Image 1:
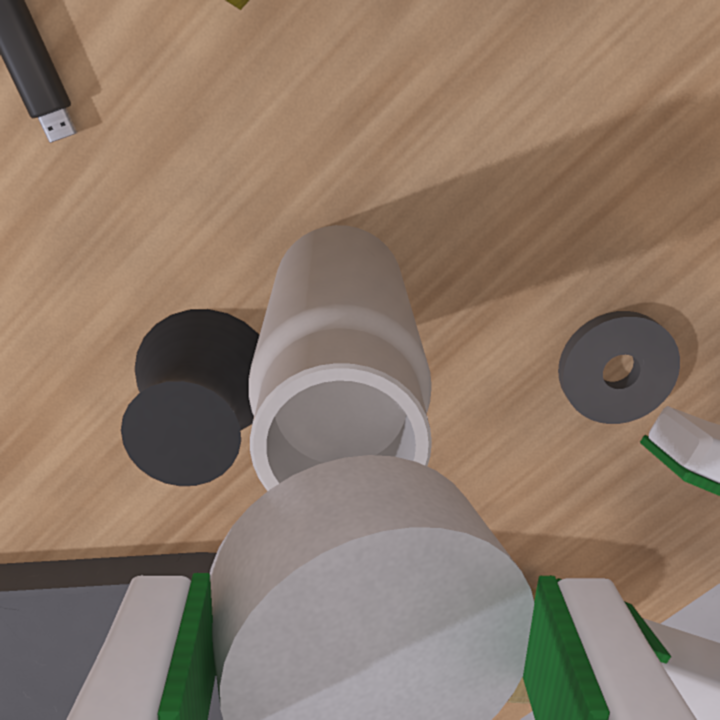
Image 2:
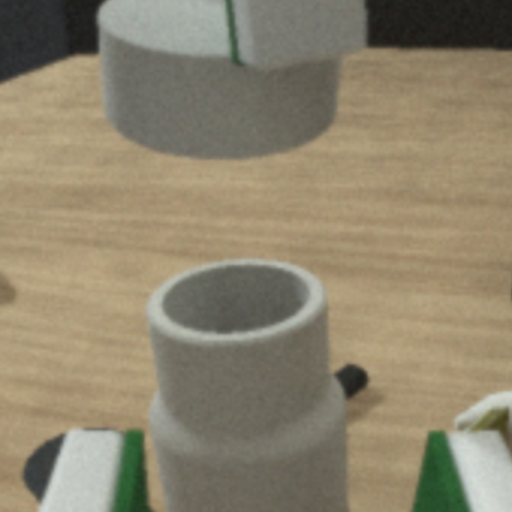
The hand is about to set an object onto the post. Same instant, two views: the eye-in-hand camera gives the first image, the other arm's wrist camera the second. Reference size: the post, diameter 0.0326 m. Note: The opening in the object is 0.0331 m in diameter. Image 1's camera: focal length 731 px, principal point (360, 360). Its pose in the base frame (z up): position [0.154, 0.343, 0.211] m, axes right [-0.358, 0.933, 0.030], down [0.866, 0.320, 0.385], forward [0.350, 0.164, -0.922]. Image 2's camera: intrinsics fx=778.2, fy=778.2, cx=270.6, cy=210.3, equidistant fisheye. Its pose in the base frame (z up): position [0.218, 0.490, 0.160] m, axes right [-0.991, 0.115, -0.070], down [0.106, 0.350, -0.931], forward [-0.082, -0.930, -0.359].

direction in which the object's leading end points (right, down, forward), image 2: [-0.04, 0.83, 0.55]
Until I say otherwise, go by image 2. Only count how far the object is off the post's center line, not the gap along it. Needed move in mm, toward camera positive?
-0.9 mm
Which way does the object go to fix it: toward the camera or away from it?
Away from the camera, 0.9 mm.
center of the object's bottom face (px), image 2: (220, 102)
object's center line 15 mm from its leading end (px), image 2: (222, 15)
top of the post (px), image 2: (235, 296)
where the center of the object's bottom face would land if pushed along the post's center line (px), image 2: (239, 297)
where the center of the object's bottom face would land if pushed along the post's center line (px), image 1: (346, 447)
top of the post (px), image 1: (341, 448)
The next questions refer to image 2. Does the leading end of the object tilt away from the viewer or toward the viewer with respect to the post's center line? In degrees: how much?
away, 13 degrees
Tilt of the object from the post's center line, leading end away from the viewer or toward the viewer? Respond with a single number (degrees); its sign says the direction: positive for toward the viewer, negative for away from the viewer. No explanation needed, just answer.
-13
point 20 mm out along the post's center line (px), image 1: (341, 513)
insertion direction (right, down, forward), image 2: [0.07, 0.93, 0.36]
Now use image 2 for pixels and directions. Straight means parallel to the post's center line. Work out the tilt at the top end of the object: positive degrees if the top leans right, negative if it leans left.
+5°
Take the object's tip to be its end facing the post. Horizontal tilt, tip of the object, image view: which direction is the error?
Left
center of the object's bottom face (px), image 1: (350, 578)
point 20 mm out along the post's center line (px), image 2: (225, 190)
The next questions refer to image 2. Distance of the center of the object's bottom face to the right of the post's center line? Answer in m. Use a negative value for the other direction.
0.0006
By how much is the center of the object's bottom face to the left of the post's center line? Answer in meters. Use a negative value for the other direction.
-0.0006
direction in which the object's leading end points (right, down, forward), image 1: [-0.27, -0.37, 0.89]
